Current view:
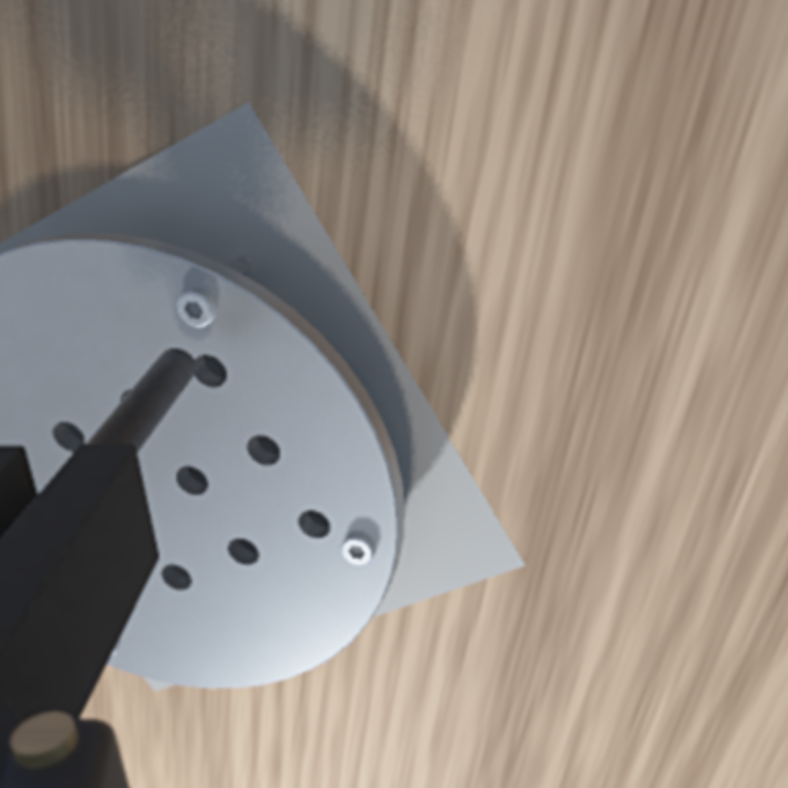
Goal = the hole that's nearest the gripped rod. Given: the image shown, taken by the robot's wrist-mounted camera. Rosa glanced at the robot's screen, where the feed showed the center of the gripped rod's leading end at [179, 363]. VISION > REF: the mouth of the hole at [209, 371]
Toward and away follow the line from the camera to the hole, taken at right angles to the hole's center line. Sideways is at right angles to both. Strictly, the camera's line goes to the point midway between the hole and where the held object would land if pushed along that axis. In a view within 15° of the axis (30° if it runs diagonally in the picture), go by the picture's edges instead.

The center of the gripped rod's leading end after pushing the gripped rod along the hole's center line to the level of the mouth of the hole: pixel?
[204, 343]

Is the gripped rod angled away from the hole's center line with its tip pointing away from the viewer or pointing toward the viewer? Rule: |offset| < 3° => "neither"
away

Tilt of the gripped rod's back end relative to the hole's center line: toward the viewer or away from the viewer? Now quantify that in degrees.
toward, 8°

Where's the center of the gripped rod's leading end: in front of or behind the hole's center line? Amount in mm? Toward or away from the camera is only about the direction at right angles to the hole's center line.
in front, 3.6 mm

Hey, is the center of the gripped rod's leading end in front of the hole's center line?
yes

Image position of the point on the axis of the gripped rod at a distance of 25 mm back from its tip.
[128, 428]

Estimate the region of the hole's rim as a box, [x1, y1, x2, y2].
[192, 354, 227, 387]

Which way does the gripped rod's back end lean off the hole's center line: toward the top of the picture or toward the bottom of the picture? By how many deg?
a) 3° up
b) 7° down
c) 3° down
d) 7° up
b

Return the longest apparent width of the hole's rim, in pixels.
38 px

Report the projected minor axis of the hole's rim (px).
30 px

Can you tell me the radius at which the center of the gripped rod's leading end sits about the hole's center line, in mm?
5.8 mm
